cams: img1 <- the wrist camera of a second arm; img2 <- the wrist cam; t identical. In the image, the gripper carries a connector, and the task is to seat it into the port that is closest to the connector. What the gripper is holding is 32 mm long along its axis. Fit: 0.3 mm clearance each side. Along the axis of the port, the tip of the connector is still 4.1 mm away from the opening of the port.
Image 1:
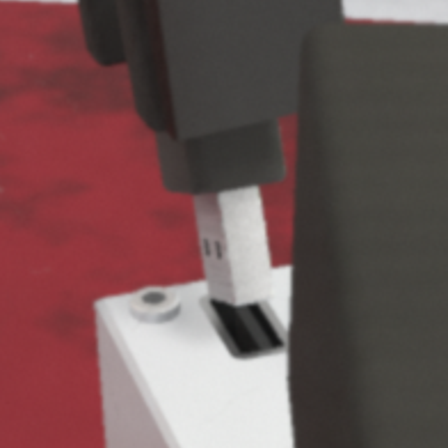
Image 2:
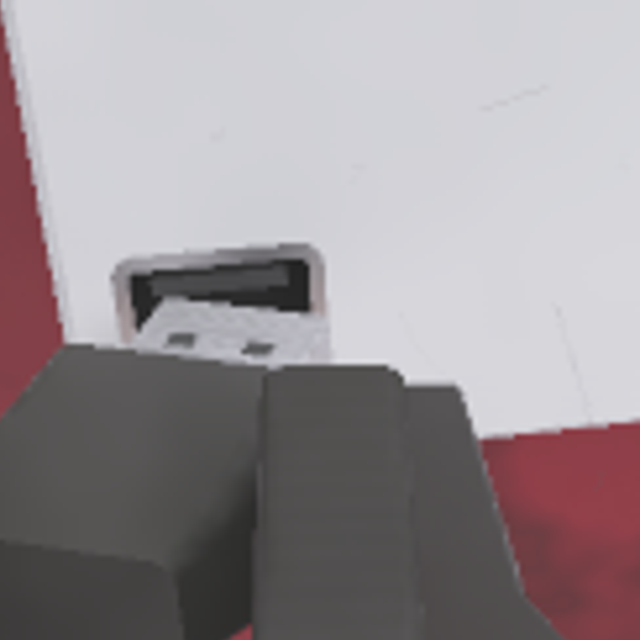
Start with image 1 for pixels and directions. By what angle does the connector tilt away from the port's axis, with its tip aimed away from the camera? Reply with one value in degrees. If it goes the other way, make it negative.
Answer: -23

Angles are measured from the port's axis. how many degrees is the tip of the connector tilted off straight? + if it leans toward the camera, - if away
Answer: +23°

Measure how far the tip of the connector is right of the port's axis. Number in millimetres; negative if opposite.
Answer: 0

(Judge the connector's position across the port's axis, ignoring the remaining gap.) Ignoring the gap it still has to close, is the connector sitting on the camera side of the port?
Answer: Yes

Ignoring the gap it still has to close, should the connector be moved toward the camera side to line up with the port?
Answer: No
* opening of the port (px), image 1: (246, 323)
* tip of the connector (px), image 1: (241, 298)
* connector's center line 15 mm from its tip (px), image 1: (219, 157)
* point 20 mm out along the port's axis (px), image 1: (241, 155)
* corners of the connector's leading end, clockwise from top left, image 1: (208, 297), (247, 290), (275, 298), (234, 306)
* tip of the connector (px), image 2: (249, 335)
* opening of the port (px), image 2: (222, 299)
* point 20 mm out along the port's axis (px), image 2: (251, 444)
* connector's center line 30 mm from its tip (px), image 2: (80, 590)
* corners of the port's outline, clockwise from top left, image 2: (126, 273), (307, 256), (312, 323), (137, 340)
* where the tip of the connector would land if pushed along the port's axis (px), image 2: (243, 309)
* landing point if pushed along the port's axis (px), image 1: (242, 330)
